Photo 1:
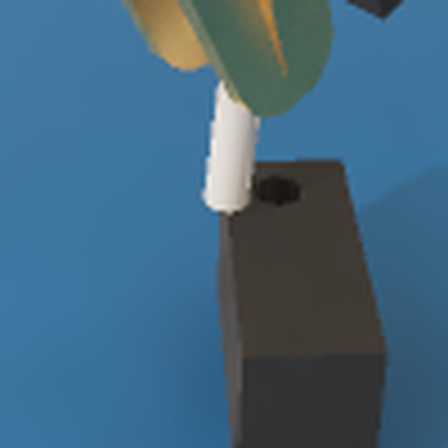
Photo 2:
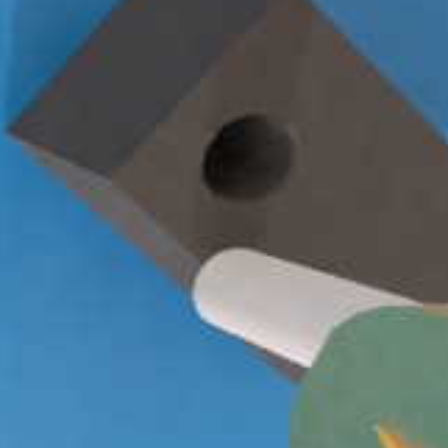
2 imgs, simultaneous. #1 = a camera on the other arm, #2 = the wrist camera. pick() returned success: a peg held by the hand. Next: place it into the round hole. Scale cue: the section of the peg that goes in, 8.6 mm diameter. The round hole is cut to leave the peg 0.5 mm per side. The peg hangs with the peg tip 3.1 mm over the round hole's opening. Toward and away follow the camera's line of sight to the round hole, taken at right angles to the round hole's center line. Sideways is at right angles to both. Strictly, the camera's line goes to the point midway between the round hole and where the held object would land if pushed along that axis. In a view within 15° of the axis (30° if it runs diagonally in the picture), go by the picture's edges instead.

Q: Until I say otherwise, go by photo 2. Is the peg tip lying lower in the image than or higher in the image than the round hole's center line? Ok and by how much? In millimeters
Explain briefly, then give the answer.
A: Tip at (232, 287), round hole at (250, 160)
Gap along the axis ≈ 3.1 mm
Pushed straight in, it lands at (216, 279)
Its miss has a component of 123.4 px toward the bottom of the picture
Scale that way ≈ 9.8 px/mm
Offset = 123.4 / 9.8 = 12.6 mm
=> 12.6 mm lower

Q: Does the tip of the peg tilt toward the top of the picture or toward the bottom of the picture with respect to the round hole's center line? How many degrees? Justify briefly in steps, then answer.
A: Tip at (232, 287)
10 mm back along its center line: (294, 311)
If it were straight, that would be at (288, 319)
The difference has a component of 9.3 px toward the top of the picture
At about 10.72 px/mm, that's 9.3 / 10.72 = 0.9 mm
Its tail end leans asin(0.9 / 10) = 5° that way, so its tip points toward the bottom of the picture
=> 5° down
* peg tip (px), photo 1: (226, 198)
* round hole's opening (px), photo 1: (277, 189)
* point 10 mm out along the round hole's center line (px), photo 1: (280, 148)
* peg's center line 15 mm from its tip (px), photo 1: (235, 134)
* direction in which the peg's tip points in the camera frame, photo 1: [-0.13, 0.87, 0.47]
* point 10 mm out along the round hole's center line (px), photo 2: (309, 179)
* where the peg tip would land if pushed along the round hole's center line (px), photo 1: (225, 212)

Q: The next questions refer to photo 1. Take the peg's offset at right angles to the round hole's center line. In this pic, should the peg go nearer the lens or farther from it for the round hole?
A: Farther

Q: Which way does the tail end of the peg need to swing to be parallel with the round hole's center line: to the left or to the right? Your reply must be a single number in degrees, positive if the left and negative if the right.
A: 5

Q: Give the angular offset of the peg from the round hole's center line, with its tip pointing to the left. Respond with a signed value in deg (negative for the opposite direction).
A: 5
